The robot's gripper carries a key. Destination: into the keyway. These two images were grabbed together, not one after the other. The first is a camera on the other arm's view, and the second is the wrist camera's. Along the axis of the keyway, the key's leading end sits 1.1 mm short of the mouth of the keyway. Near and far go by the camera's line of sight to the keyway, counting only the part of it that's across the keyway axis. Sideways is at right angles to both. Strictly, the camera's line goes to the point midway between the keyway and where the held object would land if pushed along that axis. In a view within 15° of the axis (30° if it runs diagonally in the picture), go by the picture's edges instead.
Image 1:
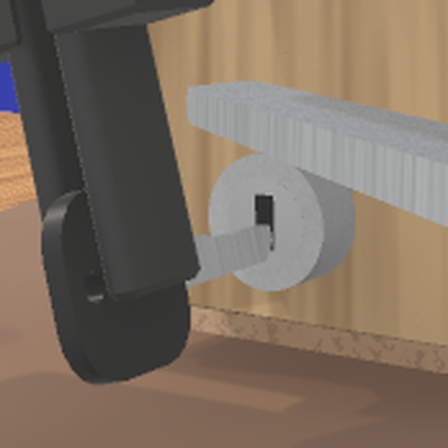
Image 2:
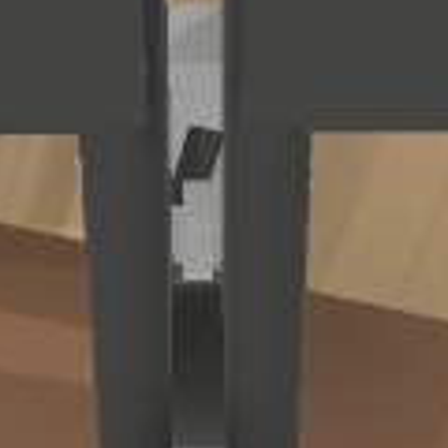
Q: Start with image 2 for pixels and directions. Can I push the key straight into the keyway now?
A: Not yet. Roll the key 15.6 deg clockwise, as seen from its tail end. Shift the key 1.7 mm nearer to the camera. Then push it straight in.
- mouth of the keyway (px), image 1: (264, 222)
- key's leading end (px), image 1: (264, 234)
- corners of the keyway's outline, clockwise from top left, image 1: (255, 193), (273, 195), (273, 251), (255, 248)
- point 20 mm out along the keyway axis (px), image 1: (190, 244)
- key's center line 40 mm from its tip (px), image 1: (104, 283)
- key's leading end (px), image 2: (197, 191)
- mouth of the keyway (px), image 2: (195, 168)
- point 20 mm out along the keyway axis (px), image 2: (196, 308)
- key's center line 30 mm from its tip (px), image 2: (199, 417)
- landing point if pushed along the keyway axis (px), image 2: (197, 184)
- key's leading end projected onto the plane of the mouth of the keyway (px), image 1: (268, 233)
